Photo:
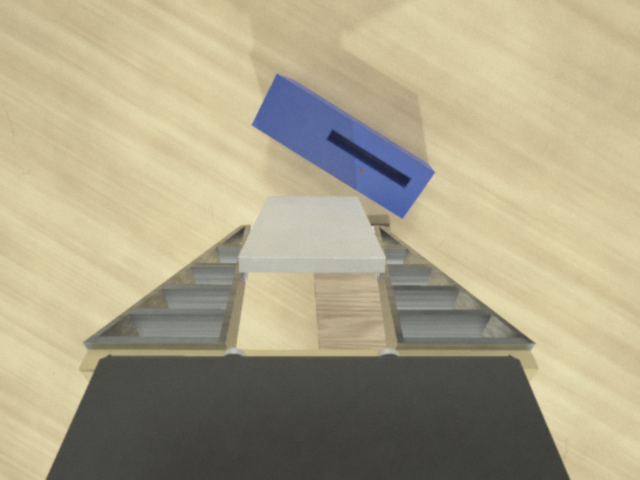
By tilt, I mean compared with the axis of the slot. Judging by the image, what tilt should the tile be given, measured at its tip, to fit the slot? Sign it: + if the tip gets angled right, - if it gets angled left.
10°

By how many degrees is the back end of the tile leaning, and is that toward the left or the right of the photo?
10°, toward the right.

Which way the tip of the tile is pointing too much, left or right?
It points too much to the left.

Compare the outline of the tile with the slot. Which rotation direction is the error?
Counterclockwise

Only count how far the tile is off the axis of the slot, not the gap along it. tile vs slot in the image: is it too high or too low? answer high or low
low

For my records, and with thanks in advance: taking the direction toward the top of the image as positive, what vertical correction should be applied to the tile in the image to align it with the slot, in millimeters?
+18 mm

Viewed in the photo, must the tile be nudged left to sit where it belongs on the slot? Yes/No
No

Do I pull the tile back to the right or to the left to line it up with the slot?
right

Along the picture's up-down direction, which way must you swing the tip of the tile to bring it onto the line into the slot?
Downward
